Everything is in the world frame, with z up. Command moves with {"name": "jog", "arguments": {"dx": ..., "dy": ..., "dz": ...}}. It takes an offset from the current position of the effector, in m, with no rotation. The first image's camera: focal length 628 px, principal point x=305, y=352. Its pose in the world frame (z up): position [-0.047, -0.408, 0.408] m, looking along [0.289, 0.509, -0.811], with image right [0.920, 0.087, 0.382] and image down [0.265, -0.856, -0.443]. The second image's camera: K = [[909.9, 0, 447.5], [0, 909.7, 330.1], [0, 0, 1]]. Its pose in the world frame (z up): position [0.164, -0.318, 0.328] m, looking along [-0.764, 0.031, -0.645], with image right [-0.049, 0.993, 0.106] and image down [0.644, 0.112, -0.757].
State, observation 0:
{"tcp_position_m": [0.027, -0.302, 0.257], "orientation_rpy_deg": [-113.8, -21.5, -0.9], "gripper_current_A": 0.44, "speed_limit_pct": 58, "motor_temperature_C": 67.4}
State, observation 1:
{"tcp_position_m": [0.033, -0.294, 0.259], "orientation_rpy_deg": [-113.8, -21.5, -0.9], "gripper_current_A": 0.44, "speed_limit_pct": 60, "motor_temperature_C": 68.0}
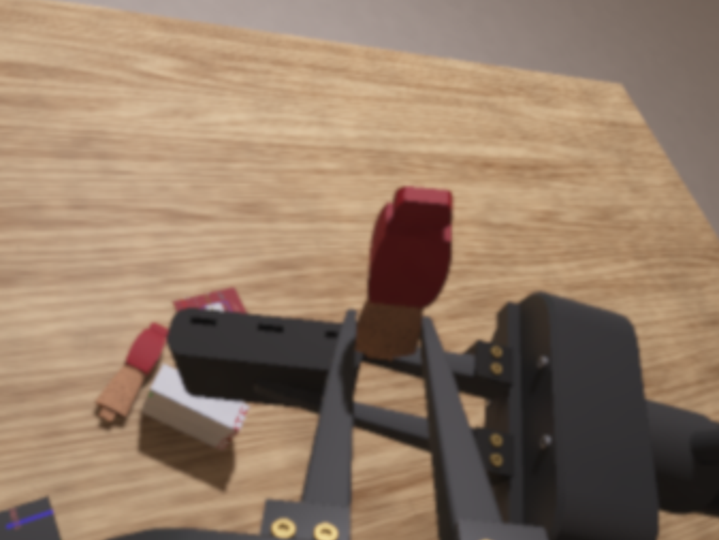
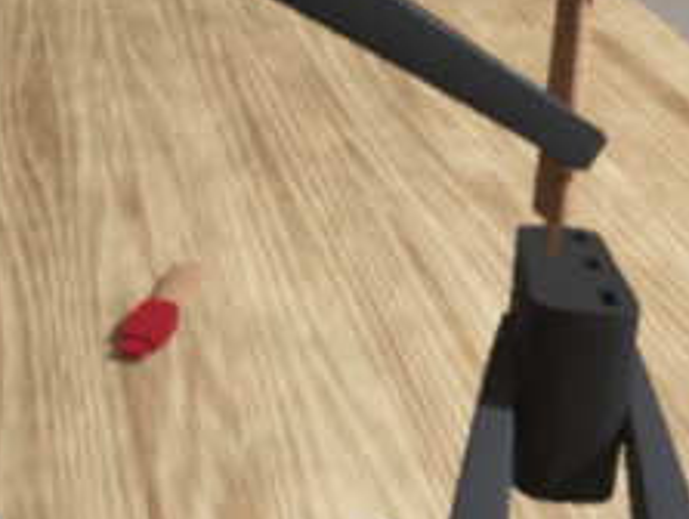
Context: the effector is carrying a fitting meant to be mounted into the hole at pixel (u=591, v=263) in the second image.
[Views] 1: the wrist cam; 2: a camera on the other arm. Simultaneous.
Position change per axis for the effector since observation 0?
[0.006, 0.008, 0.002]
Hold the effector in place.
{"name": "jog", "arguments": {"dx": 0.000, "dy": 0.000, "dz": 0.000}}
